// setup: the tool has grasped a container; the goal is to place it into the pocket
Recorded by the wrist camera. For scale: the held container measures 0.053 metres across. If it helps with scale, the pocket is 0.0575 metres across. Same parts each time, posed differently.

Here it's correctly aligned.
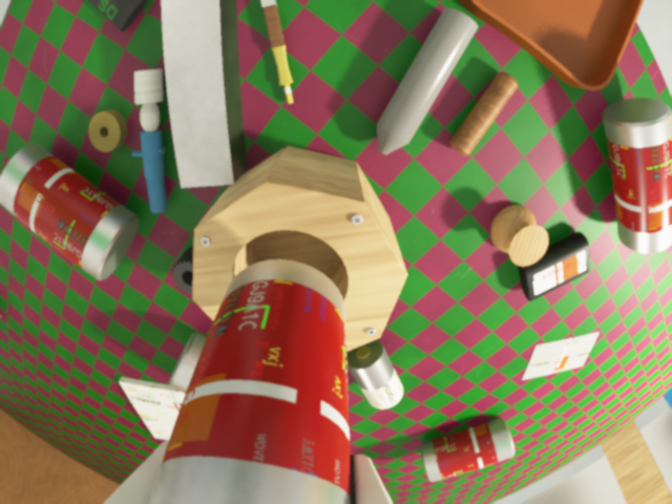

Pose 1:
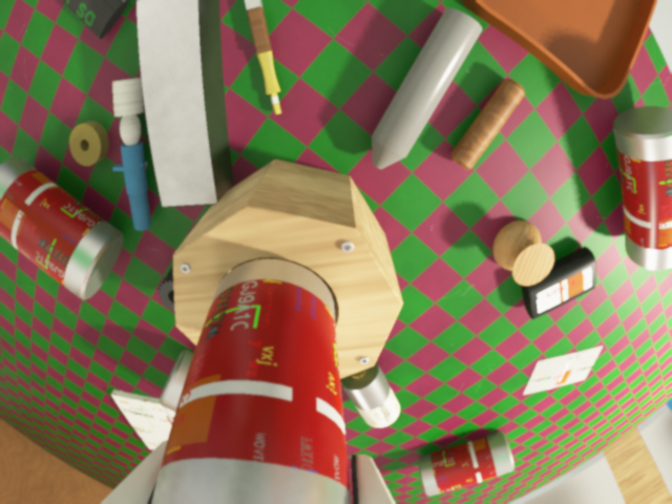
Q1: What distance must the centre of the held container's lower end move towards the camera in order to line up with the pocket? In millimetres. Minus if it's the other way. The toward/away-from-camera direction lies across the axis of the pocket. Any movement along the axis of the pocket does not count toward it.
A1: -4.0
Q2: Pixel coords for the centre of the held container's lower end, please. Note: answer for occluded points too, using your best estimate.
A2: (273, 308)
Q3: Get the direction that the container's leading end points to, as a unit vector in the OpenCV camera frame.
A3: [-0.06, -0.50, 0.86]
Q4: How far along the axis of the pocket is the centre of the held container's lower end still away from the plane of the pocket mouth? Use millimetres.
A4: 2.5 mm

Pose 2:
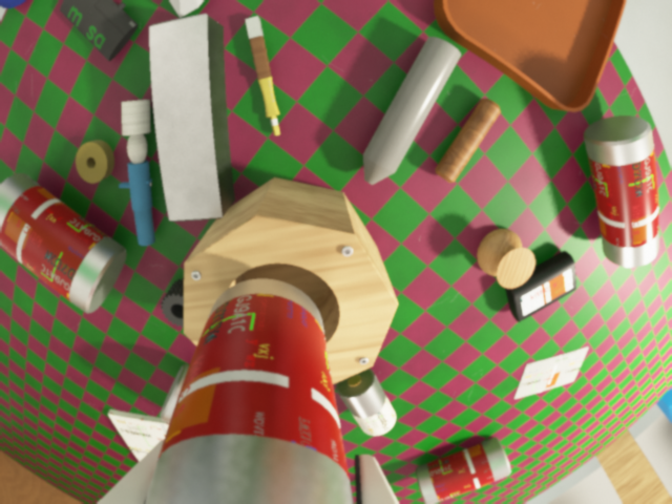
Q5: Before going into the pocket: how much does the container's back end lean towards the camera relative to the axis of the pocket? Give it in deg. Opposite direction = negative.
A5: +6
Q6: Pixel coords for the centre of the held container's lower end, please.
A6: (265, 328)
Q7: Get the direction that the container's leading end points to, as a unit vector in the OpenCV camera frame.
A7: [-0.12, -0.34, 0.93]
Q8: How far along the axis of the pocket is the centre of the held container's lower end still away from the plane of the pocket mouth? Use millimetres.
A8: 10.8 mm

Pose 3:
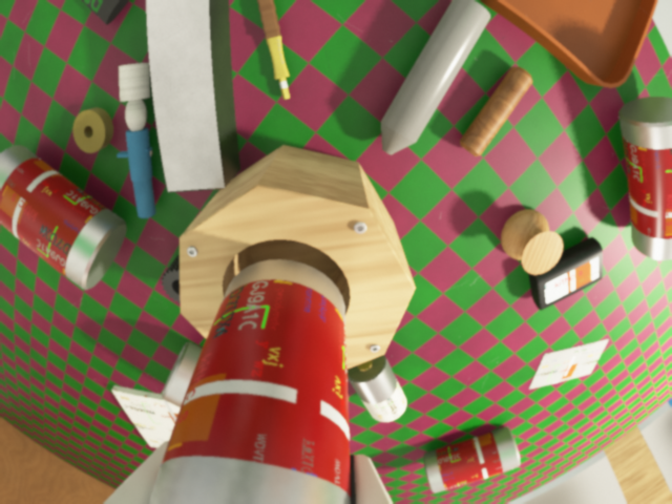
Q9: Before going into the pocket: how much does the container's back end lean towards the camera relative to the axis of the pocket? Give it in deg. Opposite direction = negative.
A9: 0
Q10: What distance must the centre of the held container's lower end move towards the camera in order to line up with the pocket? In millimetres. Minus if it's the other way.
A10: +3.9
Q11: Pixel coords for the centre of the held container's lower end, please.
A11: (284, 308)
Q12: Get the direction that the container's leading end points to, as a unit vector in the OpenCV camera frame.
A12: [0.00, -0.50, 0.87]
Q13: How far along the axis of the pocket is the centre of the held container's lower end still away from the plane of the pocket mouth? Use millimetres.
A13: 3.2 mm

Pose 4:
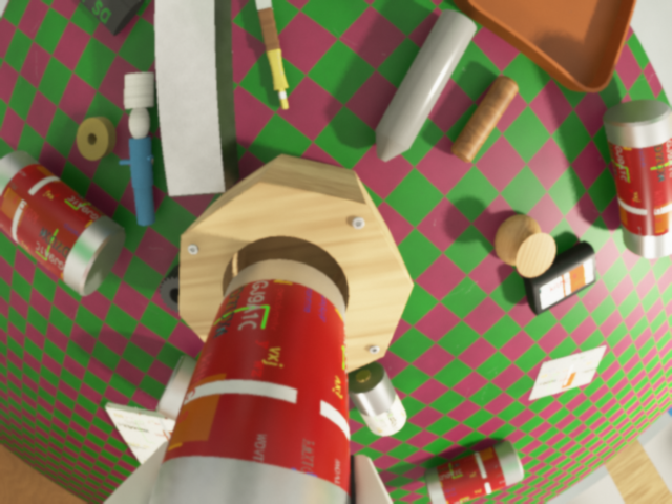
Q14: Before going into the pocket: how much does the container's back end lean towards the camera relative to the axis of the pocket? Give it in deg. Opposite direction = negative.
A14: -5
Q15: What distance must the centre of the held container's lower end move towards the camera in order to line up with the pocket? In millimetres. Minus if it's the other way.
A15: +4.1
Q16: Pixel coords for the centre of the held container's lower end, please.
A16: (284, 308)
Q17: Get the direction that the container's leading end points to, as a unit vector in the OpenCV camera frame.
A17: [0.00, -0.50, 0.87]
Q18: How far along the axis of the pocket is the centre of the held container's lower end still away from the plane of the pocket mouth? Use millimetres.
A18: 3.9 mm

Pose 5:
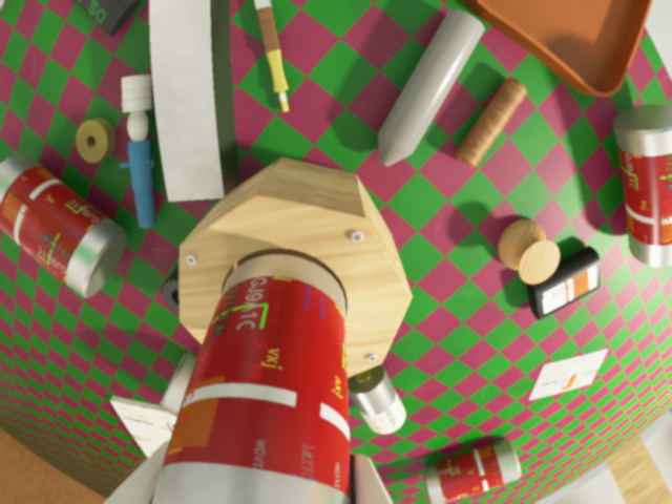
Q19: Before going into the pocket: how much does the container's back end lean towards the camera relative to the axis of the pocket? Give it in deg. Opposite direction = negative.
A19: -5
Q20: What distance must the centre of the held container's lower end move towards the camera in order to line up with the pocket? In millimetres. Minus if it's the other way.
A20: -3.4
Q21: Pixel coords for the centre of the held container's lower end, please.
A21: (283, 303)
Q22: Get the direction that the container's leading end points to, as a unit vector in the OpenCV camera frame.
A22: [0.00, -0.54, 0.84]
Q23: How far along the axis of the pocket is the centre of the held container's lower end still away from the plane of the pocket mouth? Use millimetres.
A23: 2.4 mm

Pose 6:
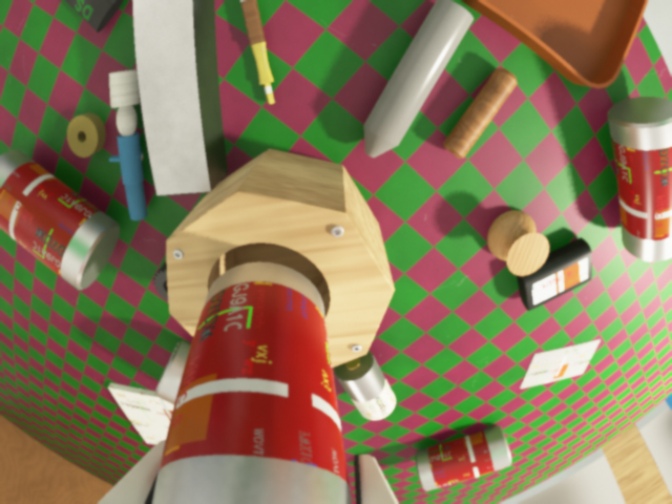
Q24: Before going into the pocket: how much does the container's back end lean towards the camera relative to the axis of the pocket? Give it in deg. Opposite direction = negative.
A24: +3
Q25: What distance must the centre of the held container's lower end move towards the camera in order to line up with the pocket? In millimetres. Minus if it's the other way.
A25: +2.6
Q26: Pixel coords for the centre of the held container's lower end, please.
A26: (264, 311)
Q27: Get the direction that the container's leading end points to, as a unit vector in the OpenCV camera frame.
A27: [-0.11, -0.48, 0.87]
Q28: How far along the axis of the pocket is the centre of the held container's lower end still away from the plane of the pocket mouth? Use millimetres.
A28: 6.5 mm

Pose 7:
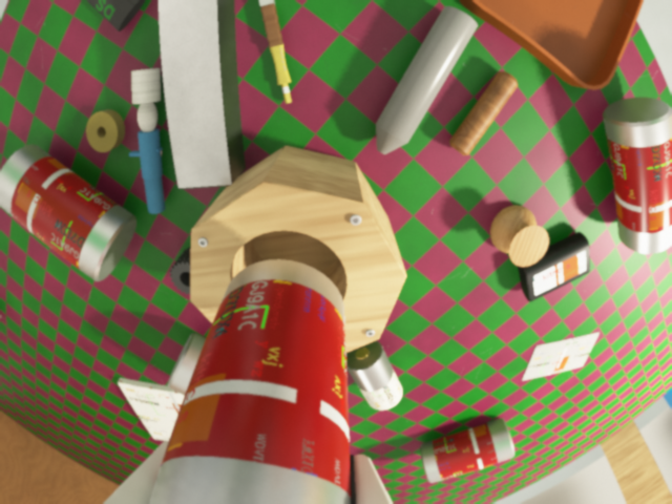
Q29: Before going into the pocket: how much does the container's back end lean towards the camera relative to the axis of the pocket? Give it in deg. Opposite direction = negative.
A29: 0
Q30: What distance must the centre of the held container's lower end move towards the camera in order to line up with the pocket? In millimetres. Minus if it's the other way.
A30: +0.4
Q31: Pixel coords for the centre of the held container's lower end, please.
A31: (284, 308)
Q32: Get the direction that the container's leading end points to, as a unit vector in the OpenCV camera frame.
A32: [0.00, -0.50, 0.87]
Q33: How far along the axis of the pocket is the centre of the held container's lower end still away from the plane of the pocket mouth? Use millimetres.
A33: 18.1 mm
